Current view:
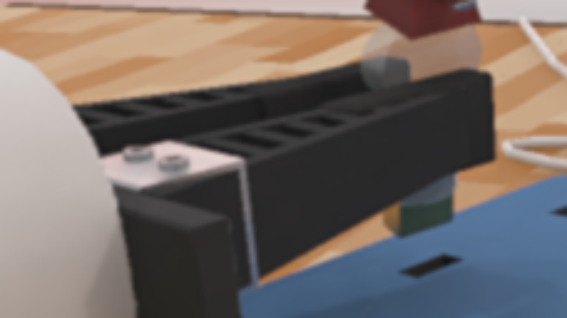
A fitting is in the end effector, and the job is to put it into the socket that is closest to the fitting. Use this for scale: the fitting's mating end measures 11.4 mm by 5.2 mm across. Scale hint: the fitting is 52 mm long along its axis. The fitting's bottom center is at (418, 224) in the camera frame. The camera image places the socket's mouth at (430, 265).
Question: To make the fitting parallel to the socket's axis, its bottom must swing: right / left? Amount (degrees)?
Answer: Right, 6°
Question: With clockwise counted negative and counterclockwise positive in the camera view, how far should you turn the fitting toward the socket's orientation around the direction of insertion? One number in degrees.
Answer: +10°
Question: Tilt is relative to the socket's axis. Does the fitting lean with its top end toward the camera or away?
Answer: toward
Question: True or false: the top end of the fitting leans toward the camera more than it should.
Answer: True
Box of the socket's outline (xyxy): [396, 253, 465, 278]
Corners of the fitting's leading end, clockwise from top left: (384, 226), (435, 209), (451, 222), (400, 239)
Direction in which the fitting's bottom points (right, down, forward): [-0.04, 0.74, 0.67]
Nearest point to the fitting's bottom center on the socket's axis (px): (427, 220)
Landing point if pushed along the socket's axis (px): (422, 269)
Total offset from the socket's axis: 2.2 mm
